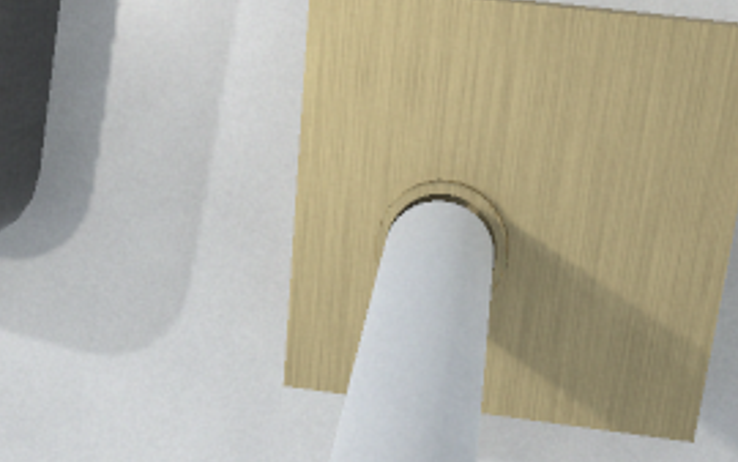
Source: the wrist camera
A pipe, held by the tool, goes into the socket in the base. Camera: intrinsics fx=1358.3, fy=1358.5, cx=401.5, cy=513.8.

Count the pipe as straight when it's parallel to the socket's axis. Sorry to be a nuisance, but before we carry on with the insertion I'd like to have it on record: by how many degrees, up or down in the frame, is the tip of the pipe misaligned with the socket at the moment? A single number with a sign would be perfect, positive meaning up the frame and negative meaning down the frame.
+12°

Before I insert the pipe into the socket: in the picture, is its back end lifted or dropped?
Dropped

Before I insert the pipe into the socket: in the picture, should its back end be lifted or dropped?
Lifted

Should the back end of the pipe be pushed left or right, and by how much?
Left, 3°

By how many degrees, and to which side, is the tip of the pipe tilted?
3° to the left
